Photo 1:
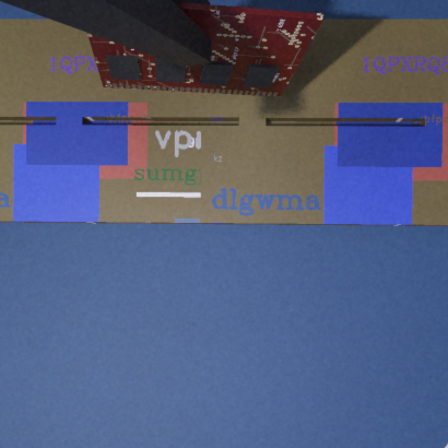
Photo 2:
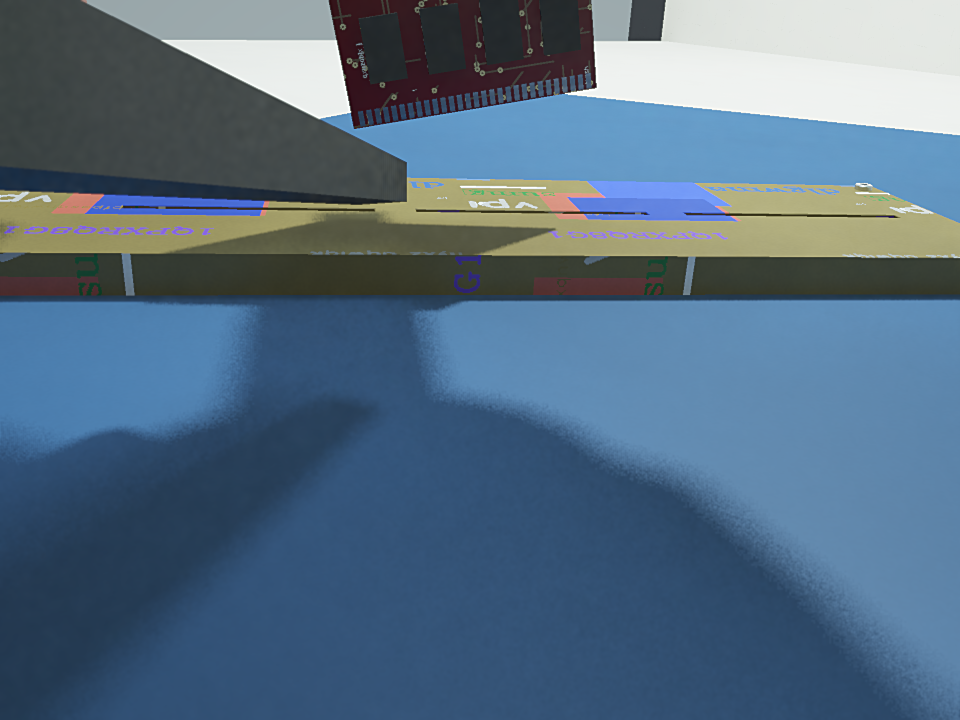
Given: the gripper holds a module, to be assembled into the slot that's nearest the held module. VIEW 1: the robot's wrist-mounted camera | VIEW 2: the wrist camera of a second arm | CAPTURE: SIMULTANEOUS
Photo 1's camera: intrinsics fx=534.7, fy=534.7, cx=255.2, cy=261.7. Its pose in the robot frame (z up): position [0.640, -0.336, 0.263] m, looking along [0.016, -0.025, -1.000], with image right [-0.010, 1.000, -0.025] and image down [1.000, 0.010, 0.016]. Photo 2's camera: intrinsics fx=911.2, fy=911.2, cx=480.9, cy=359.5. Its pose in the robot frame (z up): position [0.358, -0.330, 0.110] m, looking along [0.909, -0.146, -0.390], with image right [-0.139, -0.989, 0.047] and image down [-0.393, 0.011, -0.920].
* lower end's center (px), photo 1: (194, 90)
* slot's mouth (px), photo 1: (160, 121)
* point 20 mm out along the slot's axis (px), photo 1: (149, 107)
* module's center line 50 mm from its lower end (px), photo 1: (204, 12)
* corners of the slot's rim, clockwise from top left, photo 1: (82, 116), (239, 117), (238, 125), (82, 124)
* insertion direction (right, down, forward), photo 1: [0.02, -0.02, 1.00]
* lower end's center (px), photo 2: (476, 108)
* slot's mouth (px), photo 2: (533, 211)
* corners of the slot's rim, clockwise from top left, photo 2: (415, 208), (645, 211), (649, 214), (416, 211)
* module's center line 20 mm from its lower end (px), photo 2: (465, 22)
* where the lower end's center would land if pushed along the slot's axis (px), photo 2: (471, 214)
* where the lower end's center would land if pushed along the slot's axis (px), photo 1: (203, 110)

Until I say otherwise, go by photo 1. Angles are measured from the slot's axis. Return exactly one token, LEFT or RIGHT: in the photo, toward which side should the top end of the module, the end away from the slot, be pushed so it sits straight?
LEFT

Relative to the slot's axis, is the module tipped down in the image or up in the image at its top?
up

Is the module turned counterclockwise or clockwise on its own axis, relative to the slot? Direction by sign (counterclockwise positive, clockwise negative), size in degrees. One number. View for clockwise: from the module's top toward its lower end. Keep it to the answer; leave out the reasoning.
1

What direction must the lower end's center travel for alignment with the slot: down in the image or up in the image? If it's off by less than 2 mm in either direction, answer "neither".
down

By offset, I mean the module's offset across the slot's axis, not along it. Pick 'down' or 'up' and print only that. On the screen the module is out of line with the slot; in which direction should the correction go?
down
